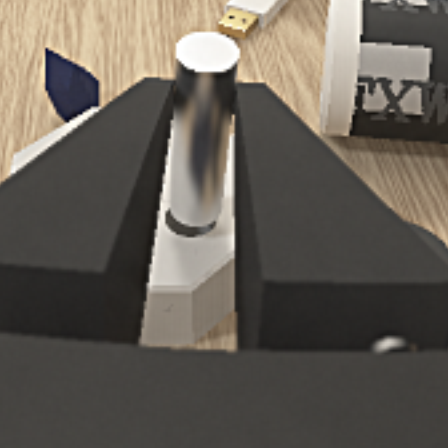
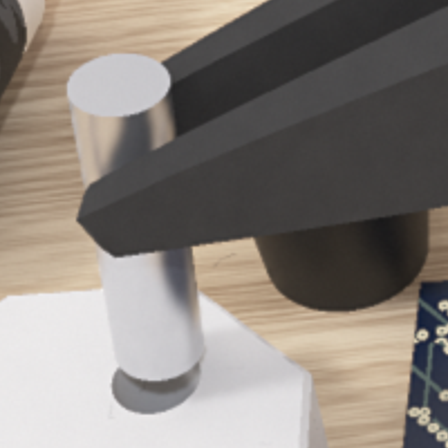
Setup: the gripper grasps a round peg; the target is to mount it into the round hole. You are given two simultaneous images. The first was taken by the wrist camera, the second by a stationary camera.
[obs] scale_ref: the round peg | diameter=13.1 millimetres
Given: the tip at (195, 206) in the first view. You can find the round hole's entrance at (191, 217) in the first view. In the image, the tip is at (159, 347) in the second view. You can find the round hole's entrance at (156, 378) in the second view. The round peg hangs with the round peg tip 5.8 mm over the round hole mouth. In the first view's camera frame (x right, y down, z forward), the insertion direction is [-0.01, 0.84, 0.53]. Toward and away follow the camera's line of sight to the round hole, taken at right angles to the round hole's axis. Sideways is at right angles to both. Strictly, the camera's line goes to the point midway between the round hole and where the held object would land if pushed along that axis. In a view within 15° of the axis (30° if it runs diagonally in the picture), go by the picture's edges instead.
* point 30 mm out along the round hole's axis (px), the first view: (189, 127)
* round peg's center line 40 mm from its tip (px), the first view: (204, 87)
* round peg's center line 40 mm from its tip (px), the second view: (127, 142)
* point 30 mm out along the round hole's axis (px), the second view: (111, 242)
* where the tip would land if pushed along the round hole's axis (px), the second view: (167, 372)
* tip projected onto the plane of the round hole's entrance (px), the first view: (195, 222)
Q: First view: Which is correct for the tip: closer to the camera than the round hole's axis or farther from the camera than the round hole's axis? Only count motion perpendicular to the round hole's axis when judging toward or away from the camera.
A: closer
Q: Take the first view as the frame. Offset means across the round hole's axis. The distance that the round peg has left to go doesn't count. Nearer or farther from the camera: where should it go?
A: farther
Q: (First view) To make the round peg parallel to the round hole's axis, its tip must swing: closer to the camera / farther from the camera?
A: closer
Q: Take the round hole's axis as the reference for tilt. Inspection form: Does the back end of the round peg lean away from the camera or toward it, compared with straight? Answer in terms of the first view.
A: The back end leans 5° toward the camera.
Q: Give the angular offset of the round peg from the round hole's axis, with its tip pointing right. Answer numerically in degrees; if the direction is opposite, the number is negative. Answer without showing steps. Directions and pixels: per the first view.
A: -3
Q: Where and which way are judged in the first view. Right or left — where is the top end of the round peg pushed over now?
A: It is pushed over to the right.
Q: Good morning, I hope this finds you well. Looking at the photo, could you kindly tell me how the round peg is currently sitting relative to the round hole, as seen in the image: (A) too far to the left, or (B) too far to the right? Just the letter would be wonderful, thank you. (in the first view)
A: B
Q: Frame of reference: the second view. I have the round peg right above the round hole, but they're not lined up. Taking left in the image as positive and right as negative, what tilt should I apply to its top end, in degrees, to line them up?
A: 6°
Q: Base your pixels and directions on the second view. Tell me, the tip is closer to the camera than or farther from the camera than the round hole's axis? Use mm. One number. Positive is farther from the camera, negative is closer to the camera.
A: +0.5
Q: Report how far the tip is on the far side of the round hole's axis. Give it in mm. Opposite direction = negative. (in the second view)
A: +0.5
